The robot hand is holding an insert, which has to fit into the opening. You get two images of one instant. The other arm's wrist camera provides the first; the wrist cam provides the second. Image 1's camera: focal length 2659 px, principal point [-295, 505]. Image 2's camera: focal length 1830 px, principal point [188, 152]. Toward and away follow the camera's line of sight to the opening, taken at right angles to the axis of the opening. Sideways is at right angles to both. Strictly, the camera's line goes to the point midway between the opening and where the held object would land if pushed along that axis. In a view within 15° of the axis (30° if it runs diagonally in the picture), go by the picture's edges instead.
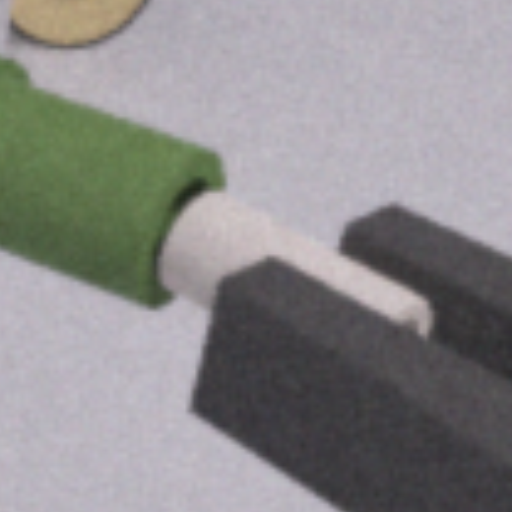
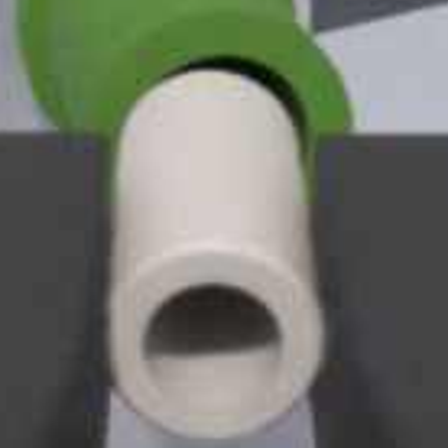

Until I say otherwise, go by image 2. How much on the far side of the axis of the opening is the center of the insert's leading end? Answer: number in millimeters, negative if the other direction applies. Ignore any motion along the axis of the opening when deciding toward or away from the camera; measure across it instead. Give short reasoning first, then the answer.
Image 2: leading end at [208, 155], opening at [220, 142]
Image 1: leading end at [196, 241], opening at [181, 230]
Let g be the gap along the axis, d the offset away from image 2's camera, and s the offset to the right in image 2
s ≈ -1.1 mm
In image 2 it looks 0.3 mm out along the axis: 0.37 g + 0.93 d + 0.01 s = 0.3
In image 1 it looks 1.9 mm out along the axis: 0.92 g + 0.32 d + 0.22 s = 1.9
Solving: g = 2.6 mm, d = -0.7 mm
Answer: -0.7

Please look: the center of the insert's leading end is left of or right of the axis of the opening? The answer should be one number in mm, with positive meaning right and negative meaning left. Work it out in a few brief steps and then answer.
Leading end at [208, 155], opening at [220, 142]
Gap along the axis ≈ 2.5 mm
Pushed straight in, it lands at [202, 143]
Its miss has a component of 16.8 px left
Scale that way ≈ 14.74 px/mm
Offset = 16.8 / 14.74 = 1.1 mm
Answer: -1.1

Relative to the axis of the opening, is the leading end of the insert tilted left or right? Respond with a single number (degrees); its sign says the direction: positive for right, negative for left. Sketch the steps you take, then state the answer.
Leading end at [208, 155]
20 mm back along its center line: [211, 288]
If it were straight, that would be at [270, 271]
The difference has a component of 60.1 px left
At about 17.74 px/mm, that's 60.1 / 17.74 = 3.4 mm
Its back end leans asin(3.4 / 20) = 10° that way, so its leading end points right
Answer: 10
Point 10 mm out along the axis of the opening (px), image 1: [262, 260]
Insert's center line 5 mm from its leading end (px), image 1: [231, 261]
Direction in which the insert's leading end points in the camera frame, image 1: [-0.67, -0.48, 0.57]
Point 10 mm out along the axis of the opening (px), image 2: [249, 193]
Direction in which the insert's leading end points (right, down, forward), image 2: [0.00, -0.37, 0.93]
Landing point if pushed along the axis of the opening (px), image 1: [176, 234]
